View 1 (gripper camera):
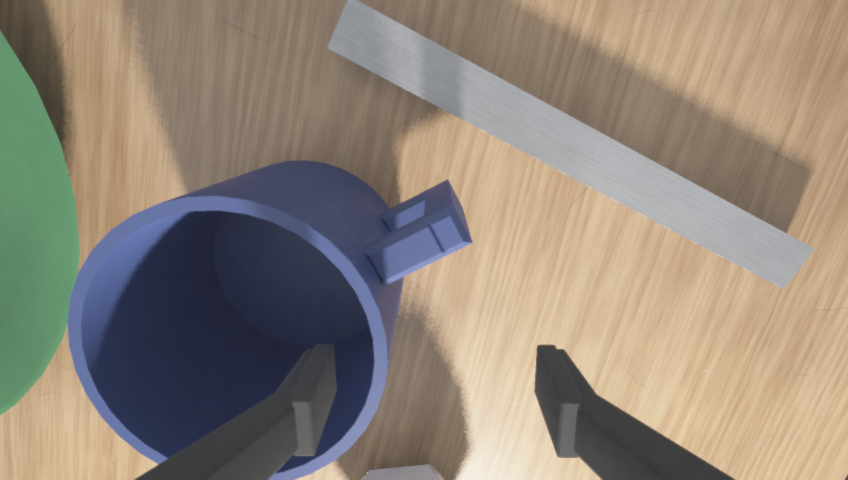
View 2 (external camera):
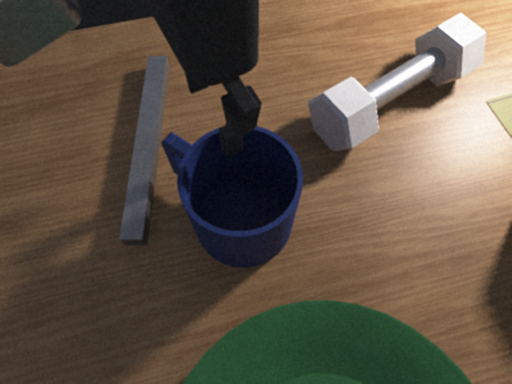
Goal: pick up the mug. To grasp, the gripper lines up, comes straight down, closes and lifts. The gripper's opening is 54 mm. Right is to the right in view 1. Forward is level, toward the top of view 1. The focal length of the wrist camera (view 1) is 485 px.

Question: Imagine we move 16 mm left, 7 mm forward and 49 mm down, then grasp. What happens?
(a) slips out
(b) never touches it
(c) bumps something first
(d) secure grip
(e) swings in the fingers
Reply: d

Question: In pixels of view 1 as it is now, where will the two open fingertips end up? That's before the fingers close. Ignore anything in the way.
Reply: (318, 281) and (465, 281)
